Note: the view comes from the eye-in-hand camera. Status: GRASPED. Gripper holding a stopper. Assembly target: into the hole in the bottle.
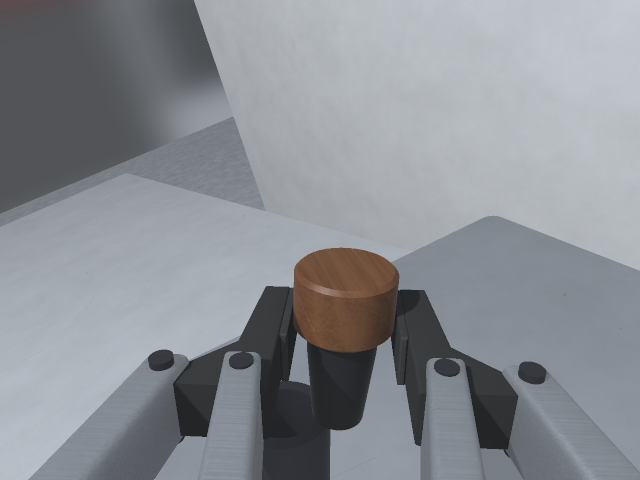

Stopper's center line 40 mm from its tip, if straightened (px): x=339, y=275
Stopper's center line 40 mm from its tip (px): x=346, y=275
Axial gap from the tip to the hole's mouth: 1.3 mm
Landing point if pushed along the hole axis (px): x=337, y=415
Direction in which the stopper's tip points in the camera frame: [-0.04, 0.92, 0.39]
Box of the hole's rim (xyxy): [249, 389, 317, 437]
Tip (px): x=337, y=411

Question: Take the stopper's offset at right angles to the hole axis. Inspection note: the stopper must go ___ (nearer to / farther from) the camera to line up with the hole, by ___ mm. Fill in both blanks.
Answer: Farther from, 1.6 mm

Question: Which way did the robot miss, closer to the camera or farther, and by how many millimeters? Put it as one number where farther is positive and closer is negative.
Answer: -1.6 mm

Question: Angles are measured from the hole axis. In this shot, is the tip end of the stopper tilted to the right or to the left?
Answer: It's tilted to the left.

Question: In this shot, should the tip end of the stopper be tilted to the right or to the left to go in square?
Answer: It should be tilted to the right.

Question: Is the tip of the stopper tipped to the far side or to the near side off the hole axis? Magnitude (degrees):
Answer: 0°
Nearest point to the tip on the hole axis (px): x=283, y=408
